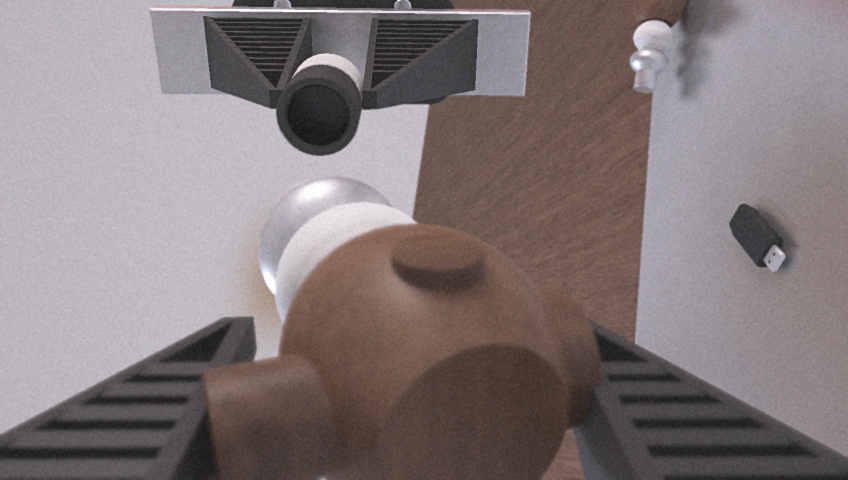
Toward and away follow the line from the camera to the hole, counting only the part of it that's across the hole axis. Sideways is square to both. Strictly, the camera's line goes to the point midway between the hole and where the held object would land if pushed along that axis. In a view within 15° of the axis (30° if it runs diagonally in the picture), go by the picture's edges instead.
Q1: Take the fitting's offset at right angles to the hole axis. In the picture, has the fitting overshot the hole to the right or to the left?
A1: It has overshot to the right.
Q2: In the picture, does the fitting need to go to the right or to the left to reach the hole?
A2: It needs to go to the left.
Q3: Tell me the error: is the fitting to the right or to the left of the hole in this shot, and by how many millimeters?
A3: To the right, 4.2 millimeters
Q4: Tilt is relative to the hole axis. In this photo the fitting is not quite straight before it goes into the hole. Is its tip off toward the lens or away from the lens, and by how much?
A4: Away from the lens, 12.2°
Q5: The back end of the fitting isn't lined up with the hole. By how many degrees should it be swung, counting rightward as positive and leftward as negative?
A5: -17.0°
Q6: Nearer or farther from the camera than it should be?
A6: farther
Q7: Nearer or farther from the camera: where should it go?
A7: nearer
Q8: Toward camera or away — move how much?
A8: 3.2 mm toward the camera.
